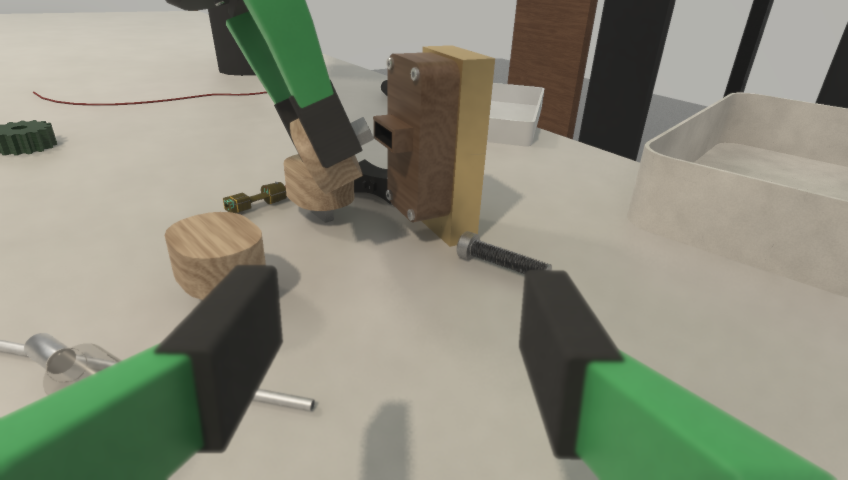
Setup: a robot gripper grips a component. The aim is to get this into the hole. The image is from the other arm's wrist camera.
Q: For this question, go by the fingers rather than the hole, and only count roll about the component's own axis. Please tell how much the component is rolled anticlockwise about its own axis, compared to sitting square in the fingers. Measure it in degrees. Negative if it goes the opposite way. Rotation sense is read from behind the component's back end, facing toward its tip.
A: -13.9
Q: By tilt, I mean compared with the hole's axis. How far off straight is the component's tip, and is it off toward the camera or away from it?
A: 21.9°, toward the camera
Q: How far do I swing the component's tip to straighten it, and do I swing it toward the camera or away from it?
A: 21.9°, away from the camera
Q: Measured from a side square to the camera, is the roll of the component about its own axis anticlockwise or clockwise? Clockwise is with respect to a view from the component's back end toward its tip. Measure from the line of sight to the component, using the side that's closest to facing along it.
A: Clockwise
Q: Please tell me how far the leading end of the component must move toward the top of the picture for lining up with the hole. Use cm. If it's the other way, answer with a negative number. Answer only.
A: -0.4
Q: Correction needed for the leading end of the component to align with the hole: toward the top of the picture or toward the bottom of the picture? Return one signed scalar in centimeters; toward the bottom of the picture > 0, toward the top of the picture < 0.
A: 0.4
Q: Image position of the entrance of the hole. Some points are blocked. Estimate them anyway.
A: (382, 134)
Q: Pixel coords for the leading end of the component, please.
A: (368, 127)
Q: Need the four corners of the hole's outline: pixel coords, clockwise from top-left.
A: (374, 120), (392, 132), (391, 149), (374, 136)
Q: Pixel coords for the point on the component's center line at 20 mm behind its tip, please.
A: (335, 144)
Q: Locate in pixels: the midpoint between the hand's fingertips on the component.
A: (329, 157)
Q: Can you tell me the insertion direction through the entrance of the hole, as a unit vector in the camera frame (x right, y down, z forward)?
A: [0.89, -0.19, 0.42]
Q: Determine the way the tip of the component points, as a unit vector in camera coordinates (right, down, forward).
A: [0.89, -0.45, -0.01]
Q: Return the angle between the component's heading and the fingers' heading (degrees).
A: 93.3
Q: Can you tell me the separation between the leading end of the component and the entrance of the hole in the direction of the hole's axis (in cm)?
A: 0.8
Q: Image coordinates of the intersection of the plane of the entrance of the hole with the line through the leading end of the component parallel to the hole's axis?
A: (383, 126)
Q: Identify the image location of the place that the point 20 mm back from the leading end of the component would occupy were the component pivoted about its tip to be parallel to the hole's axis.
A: (332, 131)
